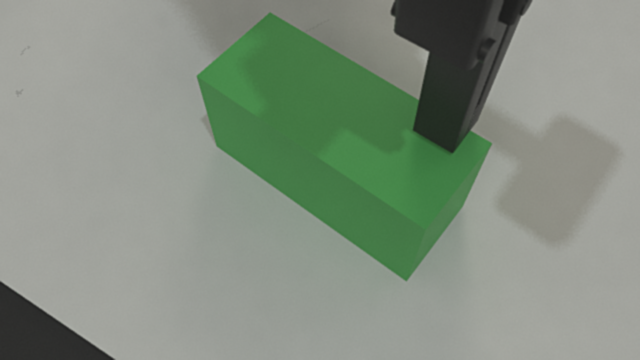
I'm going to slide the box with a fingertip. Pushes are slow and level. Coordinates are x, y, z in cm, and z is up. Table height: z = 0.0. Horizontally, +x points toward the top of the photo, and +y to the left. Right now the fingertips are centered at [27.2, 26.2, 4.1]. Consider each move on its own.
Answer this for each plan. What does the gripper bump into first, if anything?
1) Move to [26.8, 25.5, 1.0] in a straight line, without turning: The box
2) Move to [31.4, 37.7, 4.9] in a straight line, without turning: Nothing
